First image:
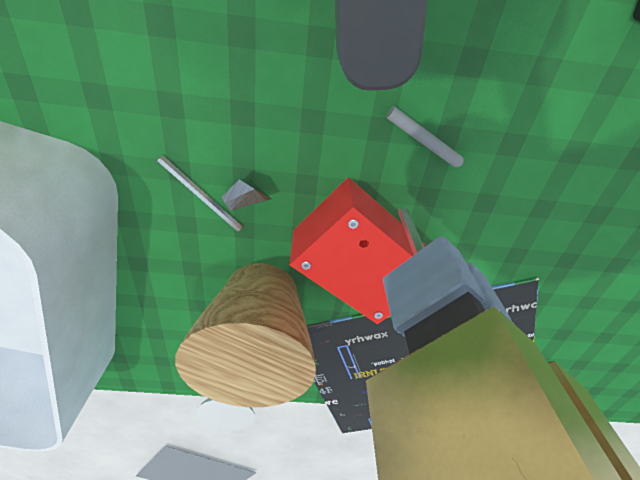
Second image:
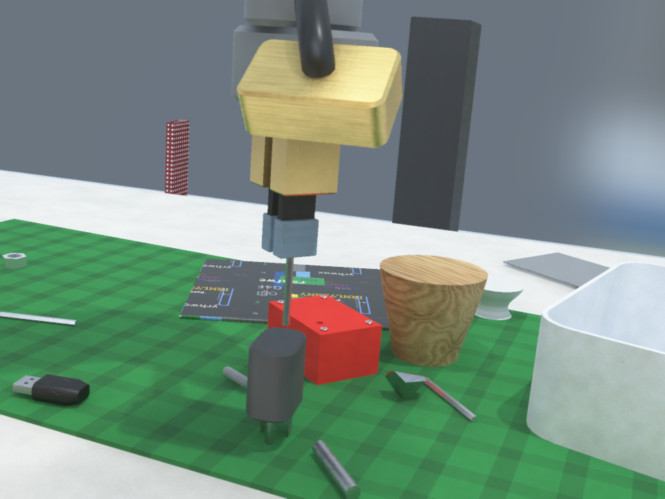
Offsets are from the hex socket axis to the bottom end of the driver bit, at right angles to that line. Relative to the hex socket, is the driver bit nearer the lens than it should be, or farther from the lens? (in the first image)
Nearer
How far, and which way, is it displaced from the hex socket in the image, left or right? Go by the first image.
19.7 mm right
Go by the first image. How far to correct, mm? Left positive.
19.7 mm
